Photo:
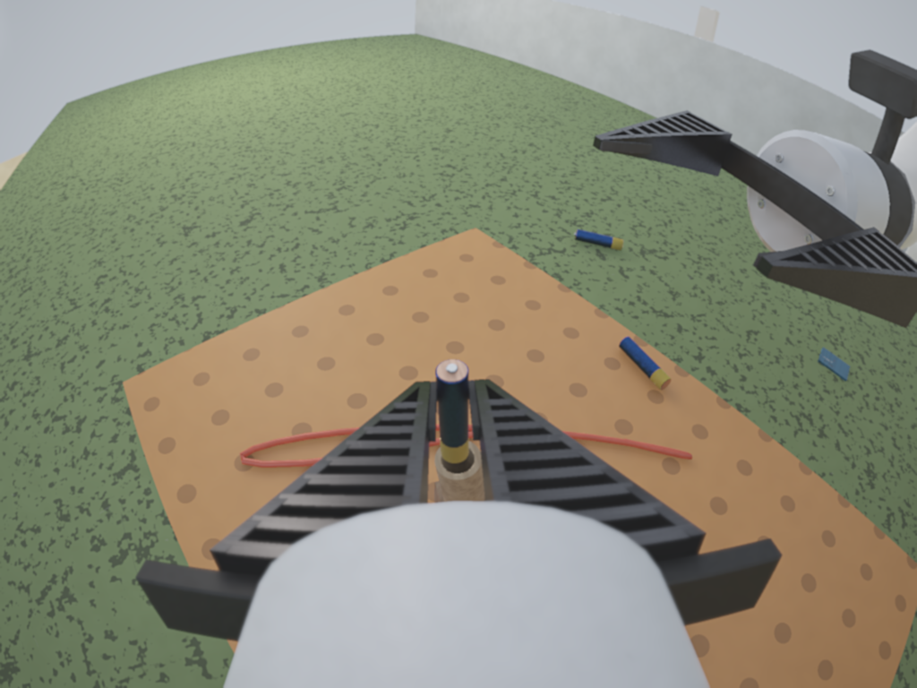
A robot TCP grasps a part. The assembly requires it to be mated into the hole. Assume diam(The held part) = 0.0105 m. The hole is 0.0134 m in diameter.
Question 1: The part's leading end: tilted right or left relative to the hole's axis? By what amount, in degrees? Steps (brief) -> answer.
Leading end at (454, 452)
30 mm back along its center line: (453, 400)
If it were straight, that would be at (446, 405)
The difference has a component of 7.0 px right
At about 3.04 px/mm, that's 7.0 / 3.04 = 2.3 mm
Its back end leans asin(2.3 / 30) = 4° that way, so its leading end points left
Answer: 4 deg left
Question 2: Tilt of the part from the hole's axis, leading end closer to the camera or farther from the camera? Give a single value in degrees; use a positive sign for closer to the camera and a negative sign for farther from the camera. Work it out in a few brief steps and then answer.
If it were straight, the part would be seen about 31° from end-on
It's seen about 35° from end-on
Its back end leans 35 - 31 = 4° farther from the camera, so its leading end points closer to the camera
Answer: +4
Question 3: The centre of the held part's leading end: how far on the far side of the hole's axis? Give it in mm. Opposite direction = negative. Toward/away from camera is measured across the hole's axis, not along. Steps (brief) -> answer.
Leading end at (454, 452), hole at (458, 459)
Gap along the axis ≈ 11.8 mm
Pushed straight in, it lands at (457, 467)
Its miss has a component of 8.2 px closer to the camera
Scale that way ≈ 2.15 px/mm
Offset = 8.2 / 2.15 = 3.8 mm
Answer: -3.8
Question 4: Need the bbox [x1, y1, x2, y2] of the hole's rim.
[441, 445, 474, 473]
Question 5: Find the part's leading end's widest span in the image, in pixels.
27
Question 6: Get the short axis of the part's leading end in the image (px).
22
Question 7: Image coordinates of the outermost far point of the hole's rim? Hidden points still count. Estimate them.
(455, 445)
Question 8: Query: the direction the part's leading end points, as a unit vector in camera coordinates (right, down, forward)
[0.01, 0.74, 0.67]
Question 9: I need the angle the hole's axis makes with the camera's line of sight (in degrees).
31
